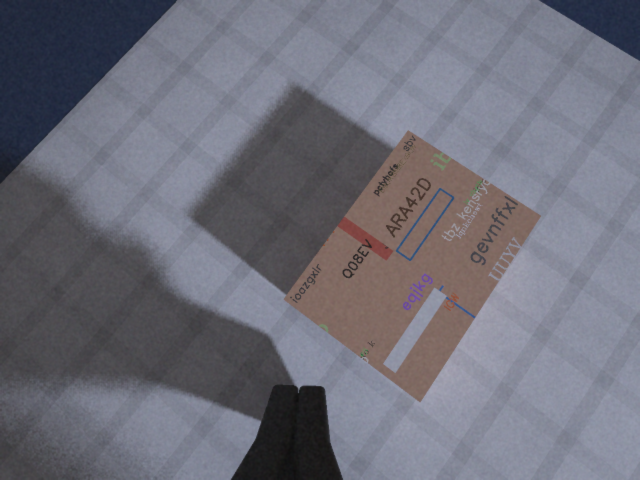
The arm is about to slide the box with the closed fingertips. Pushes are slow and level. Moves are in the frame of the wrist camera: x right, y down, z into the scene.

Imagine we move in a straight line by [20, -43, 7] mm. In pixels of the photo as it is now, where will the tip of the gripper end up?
[353, 288]

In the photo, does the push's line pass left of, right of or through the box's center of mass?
Left of it

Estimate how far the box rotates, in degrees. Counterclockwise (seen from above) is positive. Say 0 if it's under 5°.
-12
